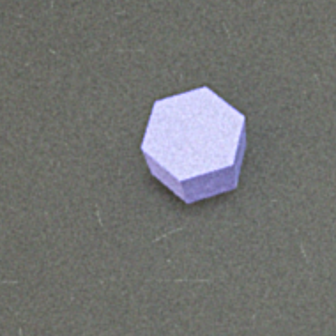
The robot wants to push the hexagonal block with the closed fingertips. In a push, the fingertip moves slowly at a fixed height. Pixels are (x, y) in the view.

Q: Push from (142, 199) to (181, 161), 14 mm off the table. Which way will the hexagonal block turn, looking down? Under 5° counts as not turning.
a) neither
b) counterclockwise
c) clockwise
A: a
